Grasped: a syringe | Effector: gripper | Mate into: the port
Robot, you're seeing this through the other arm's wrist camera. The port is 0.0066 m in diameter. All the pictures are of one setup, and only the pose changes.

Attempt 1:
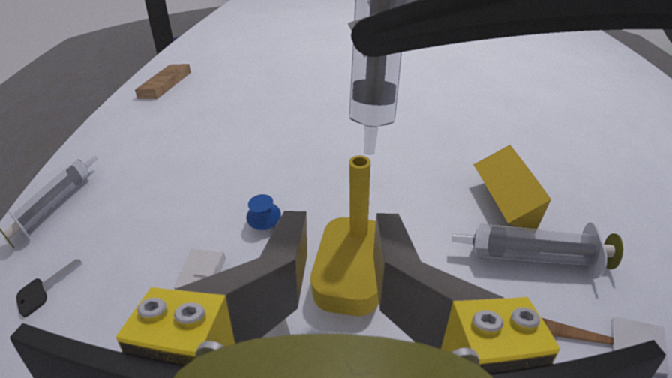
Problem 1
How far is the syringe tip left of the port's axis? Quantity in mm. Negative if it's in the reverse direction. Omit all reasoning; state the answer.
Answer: -3.7

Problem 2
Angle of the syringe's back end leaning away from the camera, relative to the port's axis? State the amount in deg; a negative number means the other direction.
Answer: +11.0

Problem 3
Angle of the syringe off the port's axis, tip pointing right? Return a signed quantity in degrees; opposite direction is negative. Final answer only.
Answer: -3.2

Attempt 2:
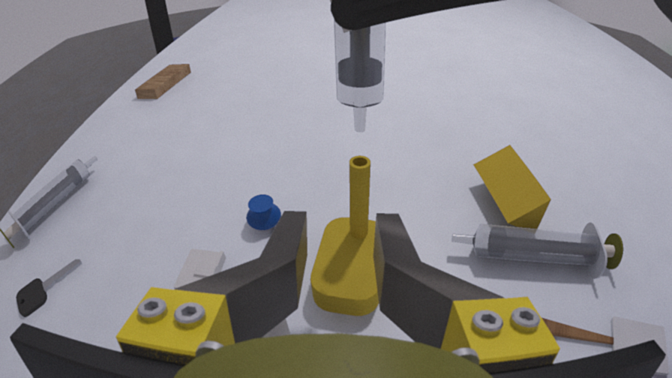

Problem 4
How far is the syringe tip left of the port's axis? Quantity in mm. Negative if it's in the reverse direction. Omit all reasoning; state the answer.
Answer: +0.1

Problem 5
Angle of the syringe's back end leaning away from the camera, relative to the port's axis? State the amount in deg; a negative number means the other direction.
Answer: 0.0

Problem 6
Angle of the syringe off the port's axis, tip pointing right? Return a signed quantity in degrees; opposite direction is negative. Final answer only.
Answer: 0.0

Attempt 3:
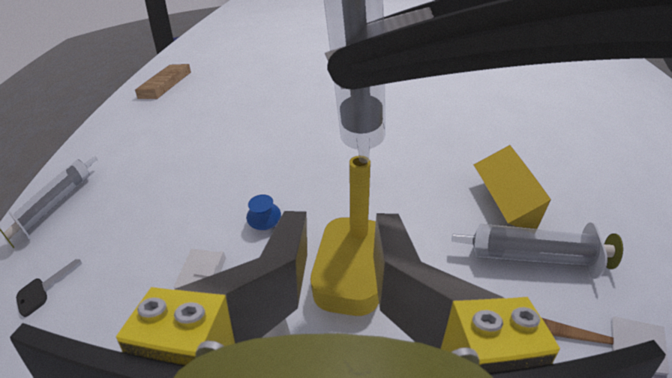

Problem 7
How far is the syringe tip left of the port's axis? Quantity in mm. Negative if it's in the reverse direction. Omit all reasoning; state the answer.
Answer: -1.9

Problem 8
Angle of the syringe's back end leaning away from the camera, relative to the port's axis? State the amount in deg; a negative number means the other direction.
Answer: -10.4

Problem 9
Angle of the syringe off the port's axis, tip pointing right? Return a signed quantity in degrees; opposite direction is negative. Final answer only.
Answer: +3.0

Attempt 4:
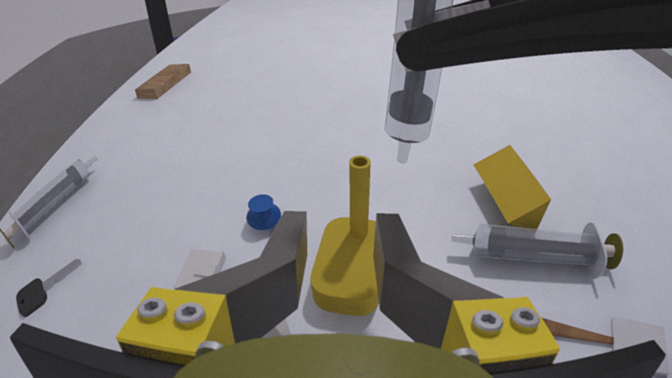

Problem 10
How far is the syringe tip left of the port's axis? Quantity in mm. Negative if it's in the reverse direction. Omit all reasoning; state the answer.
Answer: -17.8

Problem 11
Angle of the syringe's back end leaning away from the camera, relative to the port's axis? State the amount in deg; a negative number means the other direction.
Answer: -0.5

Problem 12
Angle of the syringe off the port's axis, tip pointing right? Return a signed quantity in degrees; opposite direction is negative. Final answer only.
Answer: -3.2

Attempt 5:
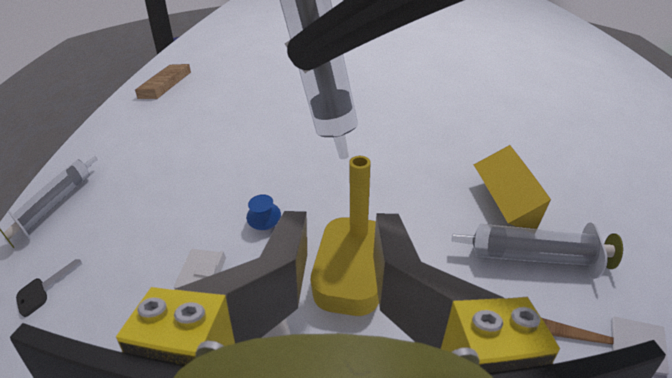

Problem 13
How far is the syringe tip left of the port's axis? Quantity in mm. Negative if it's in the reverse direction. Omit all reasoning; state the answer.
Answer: +6.9

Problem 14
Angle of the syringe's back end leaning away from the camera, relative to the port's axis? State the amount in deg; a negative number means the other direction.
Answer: +4.3

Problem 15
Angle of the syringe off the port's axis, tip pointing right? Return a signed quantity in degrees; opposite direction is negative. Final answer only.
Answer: +10.6

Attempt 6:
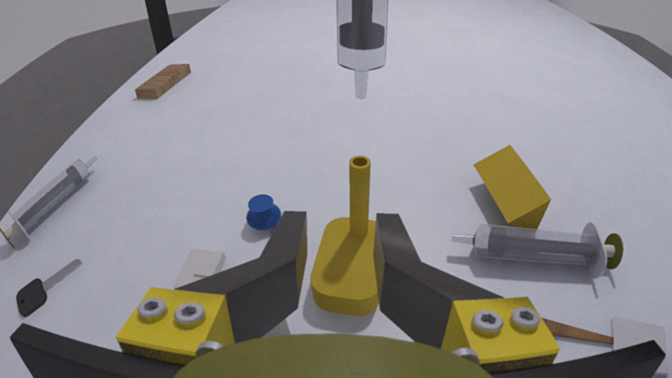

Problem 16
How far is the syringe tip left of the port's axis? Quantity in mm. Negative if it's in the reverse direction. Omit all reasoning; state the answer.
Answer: -0.2

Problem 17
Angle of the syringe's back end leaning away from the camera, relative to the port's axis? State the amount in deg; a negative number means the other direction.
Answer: -0.7

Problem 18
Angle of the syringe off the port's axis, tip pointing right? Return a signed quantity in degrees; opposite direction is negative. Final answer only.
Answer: -0.9

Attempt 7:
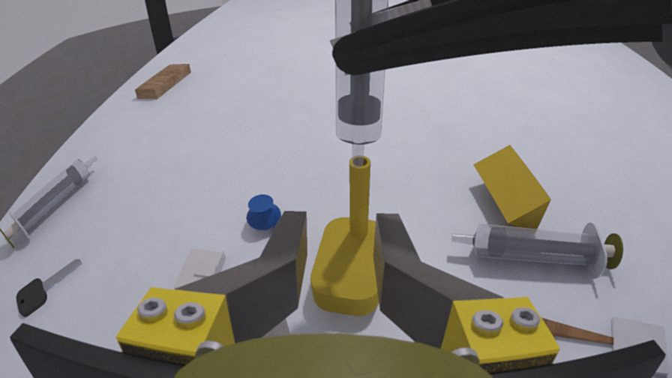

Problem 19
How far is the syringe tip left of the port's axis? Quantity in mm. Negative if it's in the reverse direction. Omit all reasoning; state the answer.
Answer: +1.0

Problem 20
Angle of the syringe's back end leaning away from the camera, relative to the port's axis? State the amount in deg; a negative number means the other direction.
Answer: +3.8

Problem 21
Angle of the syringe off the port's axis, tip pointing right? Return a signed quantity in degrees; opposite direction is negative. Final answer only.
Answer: -1.3

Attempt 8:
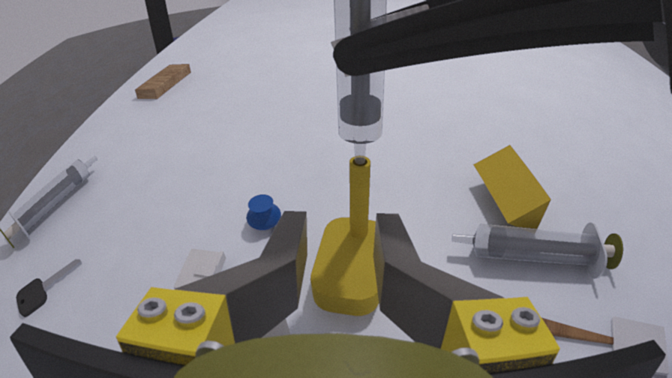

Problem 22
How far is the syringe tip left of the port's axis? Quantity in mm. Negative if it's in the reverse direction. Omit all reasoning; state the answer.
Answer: 0.0

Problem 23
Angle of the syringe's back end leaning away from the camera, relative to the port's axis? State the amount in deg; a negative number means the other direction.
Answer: 0.0

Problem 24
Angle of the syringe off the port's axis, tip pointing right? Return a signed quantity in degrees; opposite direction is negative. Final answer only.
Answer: 0.0
